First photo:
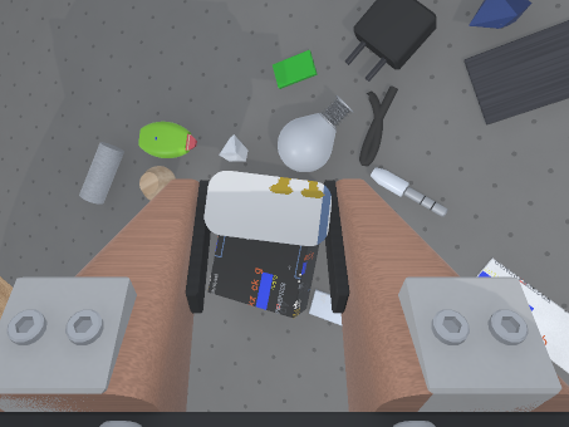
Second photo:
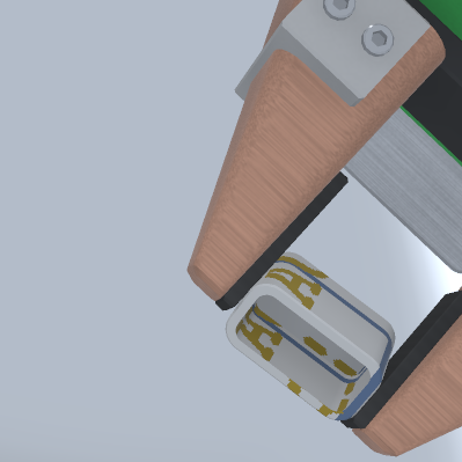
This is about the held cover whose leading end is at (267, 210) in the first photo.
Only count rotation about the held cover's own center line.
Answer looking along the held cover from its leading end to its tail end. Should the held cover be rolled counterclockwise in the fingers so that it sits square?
No
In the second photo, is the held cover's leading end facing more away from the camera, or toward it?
Toward
